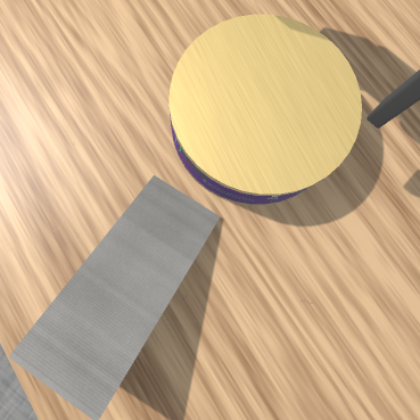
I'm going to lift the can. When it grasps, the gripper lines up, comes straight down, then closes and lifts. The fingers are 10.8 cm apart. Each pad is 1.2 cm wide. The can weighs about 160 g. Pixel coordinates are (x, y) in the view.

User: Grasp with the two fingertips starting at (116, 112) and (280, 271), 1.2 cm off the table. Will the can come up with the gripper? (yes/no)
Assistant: no
